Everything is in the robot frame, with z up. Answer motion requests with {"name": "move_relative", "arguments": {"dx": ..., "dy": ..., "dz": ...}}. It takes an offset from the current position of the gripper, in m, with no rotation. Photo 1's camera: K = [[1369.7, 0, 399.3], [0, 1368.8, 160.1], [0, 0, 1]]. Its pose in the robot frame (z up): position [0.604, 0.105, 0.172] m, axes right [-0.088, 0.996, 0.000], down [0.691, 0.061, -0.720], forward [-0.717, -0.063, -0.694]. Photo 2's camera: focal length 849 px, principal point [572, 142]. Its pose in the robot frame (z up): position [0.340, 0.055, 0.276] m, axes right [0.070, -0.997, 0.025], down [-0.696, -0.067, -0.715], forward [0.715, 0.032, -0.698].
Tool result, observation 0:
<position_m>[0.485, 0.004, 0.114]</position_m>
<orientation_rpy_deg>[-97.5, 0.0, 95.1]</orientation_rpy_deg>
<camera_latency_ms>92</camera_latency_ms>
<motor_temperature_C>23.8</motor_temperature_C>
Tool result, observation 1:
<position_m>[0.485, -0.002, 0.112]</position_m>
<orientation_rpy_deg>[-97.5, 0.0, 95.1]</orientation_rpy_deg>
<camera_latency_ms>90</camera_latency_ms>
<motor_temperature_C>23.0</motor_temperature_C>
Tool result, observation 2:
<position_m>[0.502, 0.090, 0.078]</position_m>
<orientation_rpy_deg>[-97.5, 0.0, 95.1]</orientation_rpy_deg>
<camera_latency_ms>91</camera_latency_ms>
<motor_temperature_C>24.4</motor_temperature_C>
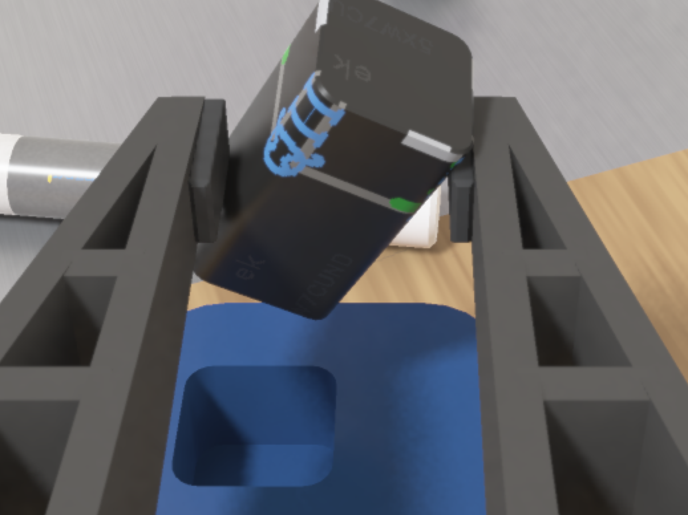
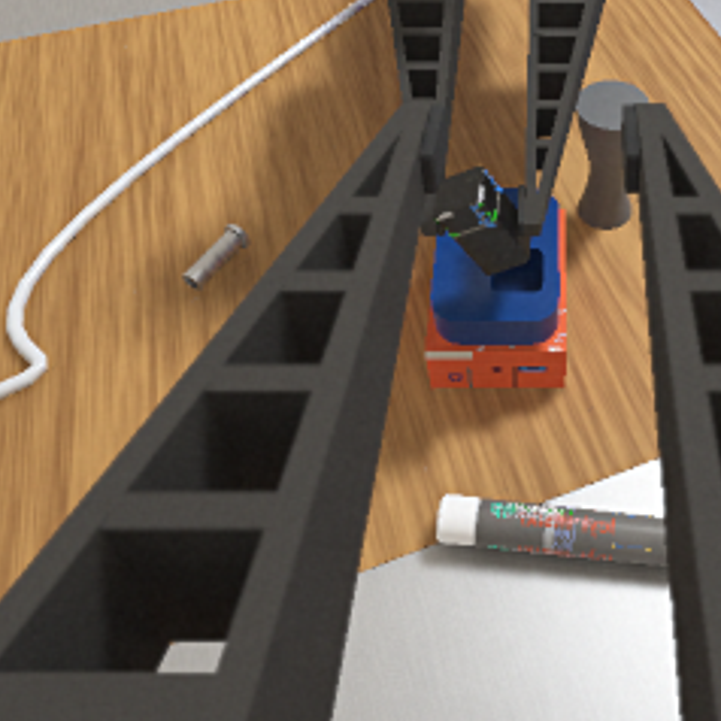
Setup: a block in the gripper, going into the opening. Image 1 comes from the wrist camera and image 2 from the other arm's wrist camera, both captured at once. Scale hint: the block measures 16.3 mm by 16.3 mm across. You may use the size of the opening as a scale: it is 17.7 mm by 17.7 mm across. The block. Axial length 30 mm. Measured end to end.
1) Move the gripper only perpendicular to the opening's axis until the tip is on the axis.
{"name": "move_relative", "arguments": {"dx": 0.006, "dy": -0.001, "dz": 0.001}}
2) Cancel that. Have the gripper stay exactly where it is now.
{"name": "move_relative", "arguments": {"dx": 0.000, "dy": 0.000, "dz": 0.000}}
